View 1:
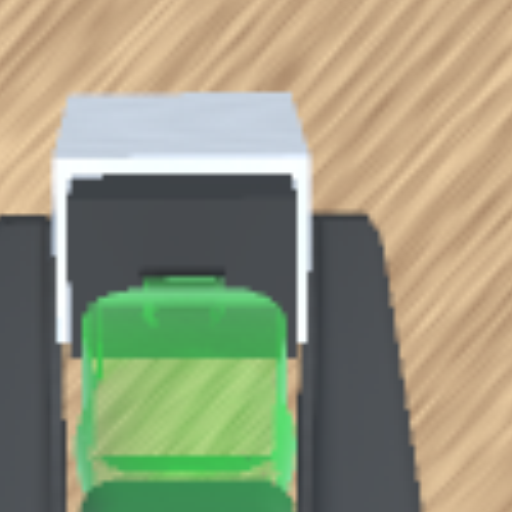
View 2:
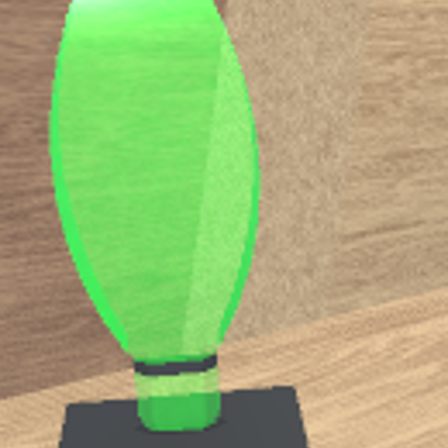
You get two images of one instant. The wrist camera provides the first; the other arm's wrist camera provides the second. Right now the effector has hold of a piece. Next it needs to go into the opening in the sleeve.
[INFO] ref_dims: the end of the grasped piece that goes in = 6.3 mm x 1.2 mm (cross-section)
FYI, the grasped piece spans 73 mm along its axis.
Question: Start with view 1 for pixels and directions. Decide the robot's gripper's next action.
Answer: It's lined up and straight, so push it straight in.
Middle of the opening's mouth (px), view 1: [182, 279]
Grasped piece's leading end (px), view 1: [182, 283]
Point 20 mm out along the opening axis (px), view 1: [184, 362]
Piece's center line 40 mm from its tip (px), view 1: [185, 477]
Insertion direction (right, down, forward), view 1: [0.08, -0.18, 0.98]
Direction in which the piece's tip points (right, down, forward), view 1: [0.08, -0.18, 0.98]
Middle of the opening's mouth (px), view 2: [181, 427]
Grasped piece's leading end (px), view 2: [180, 427]
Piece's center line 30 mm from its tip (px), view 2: [143, 33]
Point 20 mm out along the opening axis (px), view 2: [157, 172]
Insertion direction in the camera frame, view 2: [0.11, 0.97, 0.23]
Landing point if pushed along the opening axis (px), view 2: [181, 429]
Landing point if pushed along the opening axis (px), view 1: [182, 283]

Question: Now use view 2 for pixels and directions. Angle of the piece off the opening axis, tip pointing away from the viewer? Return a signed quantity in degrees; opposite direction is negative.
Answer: 0
